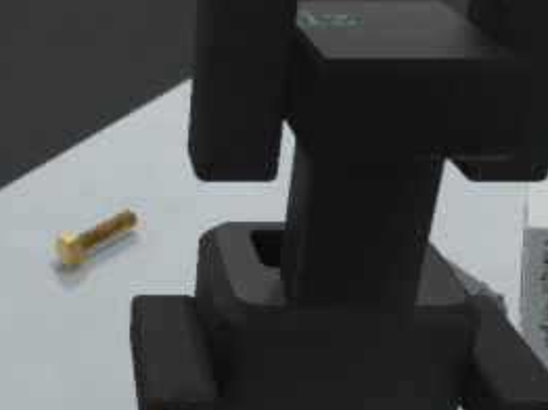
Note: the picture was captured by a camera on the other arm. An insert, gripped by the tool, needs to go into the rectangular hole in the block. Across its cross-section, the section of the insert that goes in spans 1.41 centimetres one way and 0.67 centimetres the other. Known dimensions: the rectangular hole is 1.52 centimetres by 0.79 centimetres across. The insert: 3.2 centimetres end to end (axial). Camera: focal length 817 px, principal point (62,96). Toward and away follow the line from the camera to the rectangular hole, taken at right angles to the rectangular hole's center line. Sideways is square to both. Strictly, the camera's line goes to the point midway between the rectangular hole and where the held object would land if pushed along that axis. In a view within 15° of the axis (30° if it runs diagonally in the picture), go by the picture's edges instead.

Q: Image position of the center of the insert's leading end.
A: (344,291)

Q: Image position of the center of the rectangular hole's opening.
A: (316,247)

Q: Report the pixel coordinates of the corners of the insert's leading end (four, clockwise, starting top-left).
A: (283,277), (391,277), (409,306), (295,306)

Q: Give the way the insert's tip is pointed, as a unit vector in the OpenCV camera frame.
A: [0.00, 0.92, 0.40]

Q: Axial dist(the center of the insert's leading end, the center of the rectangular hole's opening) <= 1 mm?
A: yes

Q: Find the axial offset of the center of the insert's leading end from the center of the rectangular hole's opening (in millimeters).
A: 0.5

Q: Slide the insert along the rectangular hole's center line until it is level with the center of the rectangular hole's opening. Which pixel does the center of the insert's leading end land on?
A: (344,294)

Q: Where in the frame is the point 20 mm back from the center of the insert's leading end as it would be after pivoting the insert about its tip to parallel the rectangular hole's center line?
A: (370,135)

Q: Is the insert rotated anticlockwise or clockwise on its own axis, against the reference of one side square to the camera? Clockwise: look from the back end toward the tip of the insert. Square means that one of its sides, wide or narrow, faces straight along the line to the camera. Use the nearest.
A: anticlockwise

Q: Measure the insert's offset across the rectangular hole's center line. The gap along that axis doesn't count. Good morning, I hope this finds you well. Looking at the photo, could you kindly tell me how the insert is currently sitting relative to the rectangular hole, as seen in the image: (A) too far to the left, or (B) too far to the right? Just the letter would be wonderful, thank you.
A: B

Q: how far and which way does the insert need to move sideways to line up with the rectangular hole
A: 3.9 mm left

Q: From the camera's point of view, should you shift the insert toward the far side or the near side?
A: The far side

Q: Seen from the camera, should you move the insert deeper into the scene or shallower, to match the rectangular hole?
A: Deeper
